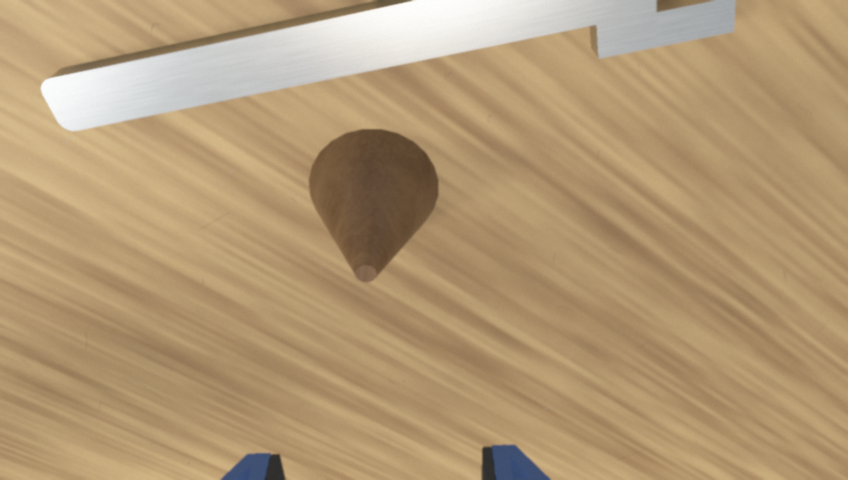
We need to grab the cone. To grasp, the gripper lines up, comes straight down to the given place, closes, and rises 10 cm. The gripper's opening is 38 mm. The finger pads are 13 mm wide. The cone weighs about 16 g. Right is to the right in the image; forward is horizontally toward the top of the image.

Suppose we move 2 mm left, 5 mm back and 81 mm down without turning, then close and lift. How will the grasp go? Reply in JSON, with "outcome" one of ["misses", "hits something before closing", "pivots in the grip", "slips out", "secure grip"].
{"outcome": "secure grip"}

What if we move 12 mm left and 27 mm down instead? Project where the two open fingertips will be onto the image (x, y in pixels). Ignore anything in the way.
[252, 376] and [420, 370]

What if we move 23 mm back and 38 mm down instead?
[317, 409] and [464, 404]

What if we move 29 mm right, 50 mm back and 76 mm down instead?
[425, 376] and [540, 372]

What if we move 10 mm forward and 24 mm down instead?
[297, 352] and [474, 345]

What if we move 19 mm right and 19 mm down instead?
[386, 398] and [560, 392]
